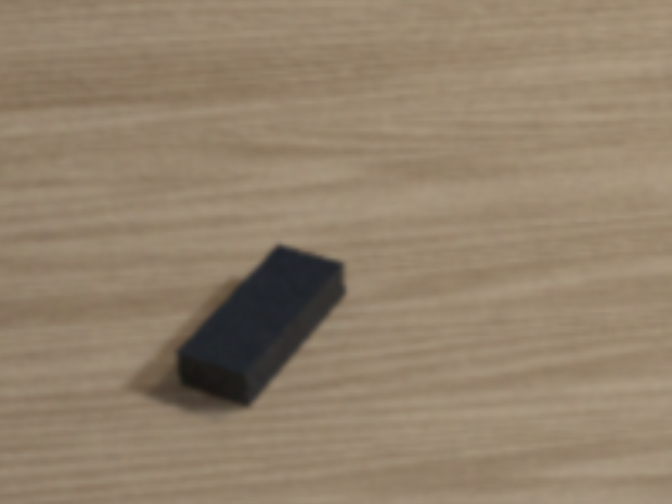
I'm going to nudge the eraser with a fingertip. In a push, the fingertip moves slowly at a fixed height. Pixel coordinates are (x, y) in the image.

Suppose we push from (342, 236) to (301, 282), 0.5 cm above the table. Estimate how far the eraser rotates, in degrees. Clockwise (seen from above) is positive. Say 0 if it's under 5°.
0
